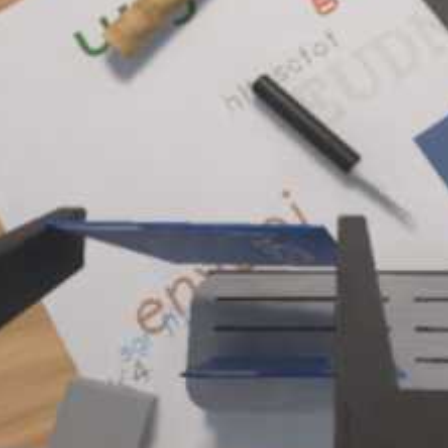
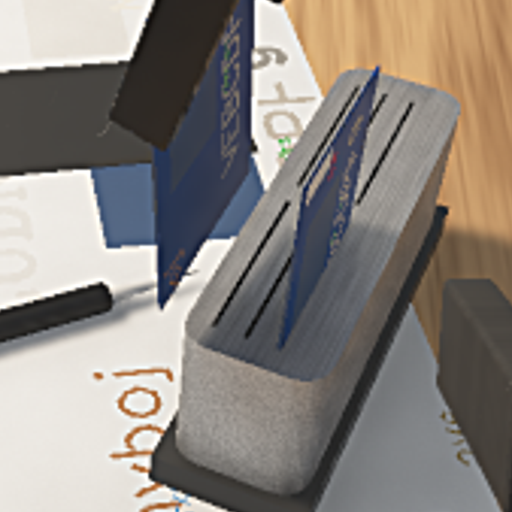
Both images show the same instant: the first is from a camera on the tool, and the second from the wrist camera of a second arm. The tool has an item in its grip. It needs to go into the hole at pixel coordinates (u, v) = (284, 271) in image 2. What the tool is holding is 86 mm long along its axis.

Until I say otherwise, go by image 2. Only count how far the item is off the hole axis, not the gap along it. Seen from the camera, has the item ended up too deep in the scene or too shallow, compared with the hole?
Too shallow

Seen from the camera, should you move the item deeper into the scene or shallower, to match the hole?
Deeper

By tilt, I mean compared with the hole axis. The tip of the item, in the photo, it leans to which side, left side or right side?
right

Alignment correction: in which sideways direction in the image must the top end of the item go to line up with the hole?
Right

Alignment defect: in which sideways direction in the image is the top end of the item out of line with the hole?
Left

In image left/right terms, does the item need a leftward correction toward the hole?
No

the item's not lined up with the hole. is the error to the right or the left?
to the left

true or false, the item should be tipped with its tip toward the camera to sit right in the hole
true

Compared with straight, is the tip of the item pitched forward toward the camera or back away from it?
The tip is pitched back away from the camera.

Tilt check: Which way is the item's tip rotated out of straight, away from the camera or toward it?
The tip is rotated 4° away from the camera.
